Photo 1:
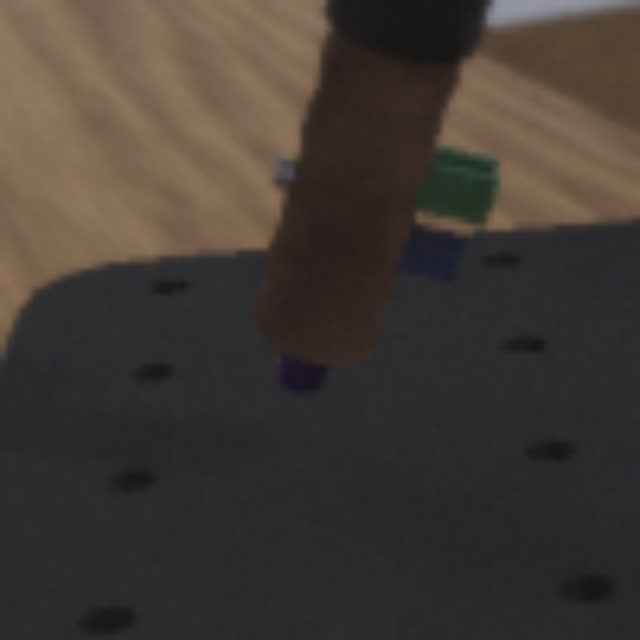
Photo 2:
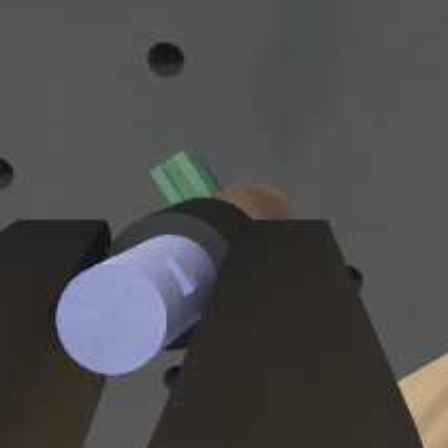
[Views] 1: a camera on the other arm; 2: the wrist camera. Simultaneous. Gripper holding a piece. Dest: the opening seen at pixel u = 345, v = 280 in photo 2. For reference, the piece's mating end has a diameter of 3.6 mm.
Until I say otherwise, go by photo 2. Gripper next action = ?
Swing the piece's tail end 6 degrees to the right and 21 degrees further from the camera, pivoting on its tip. Shift the piece 10.7 mm to the right and 8.5 mm further from the camera. Then slide it straight in.

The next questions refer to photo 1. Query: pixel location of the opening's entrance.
[132, 481]

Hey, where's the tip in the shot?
[299, 381]

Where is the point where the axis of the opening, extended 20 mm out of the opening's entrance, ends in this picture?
[103, 236]

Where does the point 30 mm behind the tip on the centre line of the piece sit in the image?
[401, 25]

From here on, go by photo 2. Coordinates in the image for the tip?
[259, 224]

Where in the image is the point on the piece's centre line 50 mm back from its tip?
[151, 293]

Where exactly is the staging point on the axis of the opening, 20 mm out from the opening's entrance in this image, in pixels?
[328, 377]

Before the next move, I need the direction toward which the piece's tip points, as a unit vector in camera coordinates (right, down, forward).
[0.01, -0.05, 1.00]

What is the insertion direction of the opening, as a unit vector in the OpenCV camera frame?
[0.00, -0.42, 0.91]

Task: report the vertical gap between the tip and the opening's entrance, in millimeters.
7.0 mm

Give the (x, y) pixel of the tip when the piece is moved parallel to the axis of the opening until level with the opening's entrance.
[267, 195]

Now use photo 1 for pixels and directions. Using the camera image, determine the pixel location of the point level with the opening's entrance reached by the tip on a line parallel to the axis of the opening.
[305, 464]
